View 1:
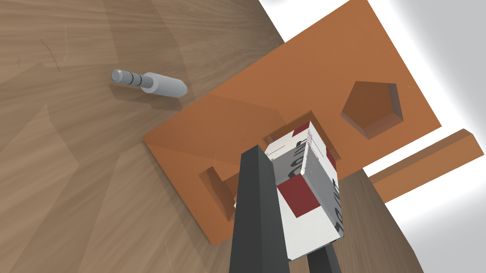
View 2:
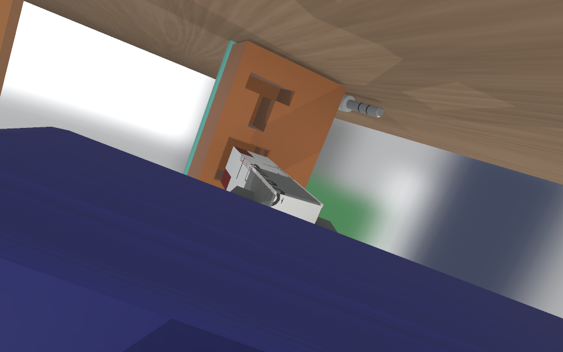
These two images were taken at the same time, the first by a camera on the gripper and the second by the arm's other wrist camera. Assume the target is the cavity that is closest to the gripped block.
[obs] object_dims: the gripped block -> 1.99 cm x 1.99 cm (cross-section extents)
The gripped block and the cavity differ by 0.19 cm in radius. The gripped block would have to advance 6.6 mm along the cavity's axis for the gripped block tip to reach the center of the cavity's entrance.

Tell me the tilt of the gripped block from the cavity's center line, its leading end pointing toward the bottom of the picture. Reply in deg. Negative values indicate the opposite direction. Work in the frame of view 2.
0
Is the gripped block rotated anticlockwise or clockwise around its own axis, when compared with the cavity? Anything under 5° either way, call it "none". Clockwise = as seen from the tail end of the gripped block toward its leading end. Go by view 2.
none
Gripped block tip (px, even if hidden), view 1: (301, 152)
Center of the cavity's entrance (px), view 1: (300, 149)
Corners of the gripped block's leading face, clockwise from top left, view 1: (271, 144), (309, 122), (333, 160), (294, 181)
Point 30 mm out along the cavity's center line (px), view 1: (296, 168)
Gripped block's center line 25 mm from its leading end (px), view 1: (298, 169)
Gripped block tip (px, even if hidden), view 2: (244, 168)
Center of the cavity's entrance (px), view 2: (242, 164)
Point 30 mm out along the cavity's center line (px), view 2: (256, 181)
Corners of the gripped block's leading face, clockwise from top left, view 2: (233, 147), (265, 158), (253, 189), (221, 180)
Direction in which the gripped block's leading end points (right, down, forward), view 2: [-0.33, -0.29, 0.90]
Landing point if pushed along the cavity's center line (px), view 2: (241, 165)
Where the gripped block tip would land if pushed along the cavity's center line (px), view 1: (302, 148)
